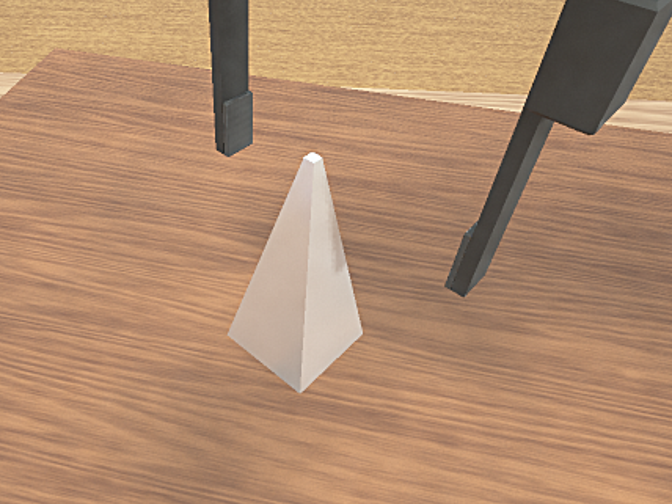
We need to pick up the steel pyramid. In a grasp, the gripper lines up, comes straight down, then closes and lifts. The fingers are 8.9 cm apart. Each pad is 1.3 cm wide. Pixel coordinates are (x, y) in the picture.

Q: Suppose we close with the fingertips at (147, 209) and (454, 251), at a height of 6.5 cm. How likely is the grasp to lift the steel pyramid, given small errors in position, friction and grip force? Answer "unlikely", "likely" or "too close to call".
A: unlikely
